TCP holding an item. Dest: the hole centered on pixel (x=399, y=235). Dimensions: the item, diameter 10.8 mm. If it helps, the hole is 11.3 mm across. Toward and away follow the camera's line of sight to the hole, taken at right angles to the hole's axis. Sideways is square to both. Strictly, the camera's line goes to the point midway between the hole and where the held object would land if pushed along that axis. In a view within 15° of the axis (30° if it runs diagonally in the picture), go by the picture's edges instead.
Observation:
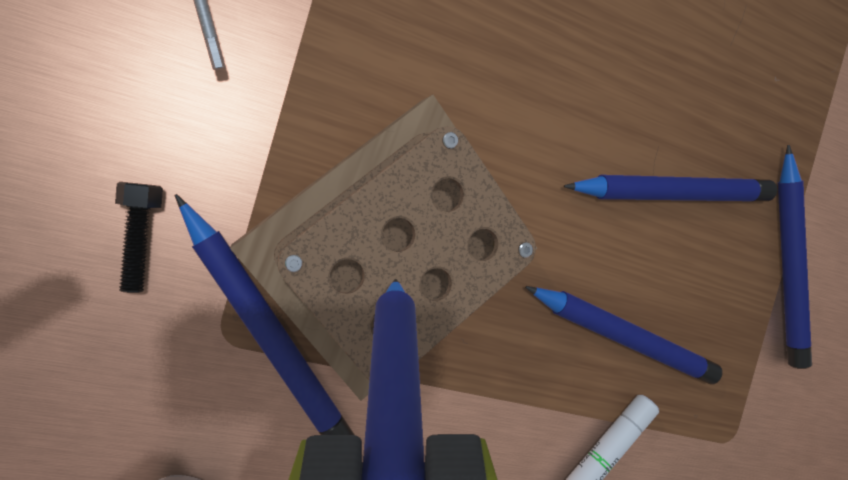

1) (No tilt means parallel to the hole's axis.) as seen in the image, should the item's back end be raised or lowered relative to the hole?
it should be raised.
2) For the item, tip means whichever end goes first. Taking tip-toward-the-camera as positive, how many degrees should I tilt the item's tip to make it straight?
7 degrees
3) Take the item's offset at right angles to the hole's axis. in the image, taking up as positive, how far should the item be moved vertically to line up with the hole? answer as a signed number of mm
+13.5 mm
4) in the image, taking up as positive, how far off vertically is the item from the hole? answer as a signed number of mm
-13.5 mm
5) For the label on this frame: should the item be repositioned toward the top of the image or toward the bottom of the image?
Top
